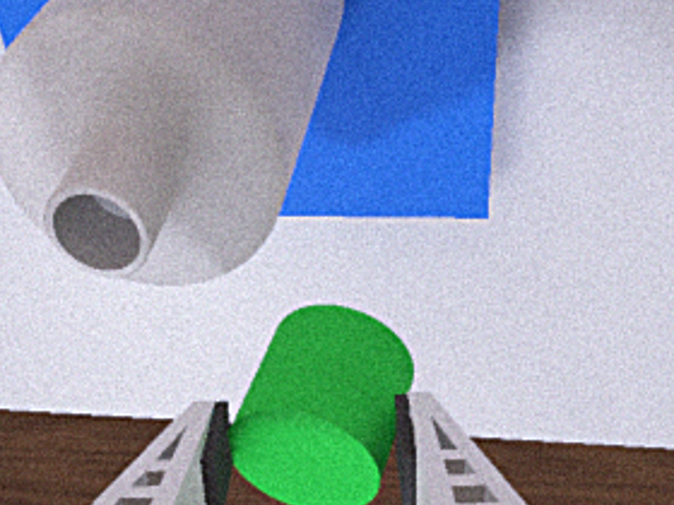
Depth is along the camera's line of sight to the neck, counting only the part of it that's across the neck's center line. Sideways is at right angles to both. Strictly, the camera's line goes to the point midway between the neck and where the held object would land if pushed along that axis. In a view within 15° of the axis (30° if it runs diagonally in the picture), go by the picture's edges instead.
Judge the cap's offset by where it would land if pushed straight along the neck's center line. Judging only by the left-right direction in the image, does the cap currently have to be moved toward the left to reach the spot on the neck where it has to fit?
Yes

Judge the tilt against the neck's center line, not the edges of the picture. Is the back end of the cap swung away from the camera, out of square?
Yes

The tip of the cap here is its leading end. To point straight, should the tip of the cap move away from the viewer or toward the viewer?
away

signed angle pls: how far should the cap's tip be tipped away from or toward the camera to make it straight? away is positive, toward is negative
+8°

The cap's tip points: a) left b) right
b

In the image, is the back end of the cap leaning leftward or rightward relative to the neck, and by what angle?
Leftward, 6°

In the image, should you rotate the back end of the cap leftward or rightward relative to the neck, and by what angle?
Rightward, 6°
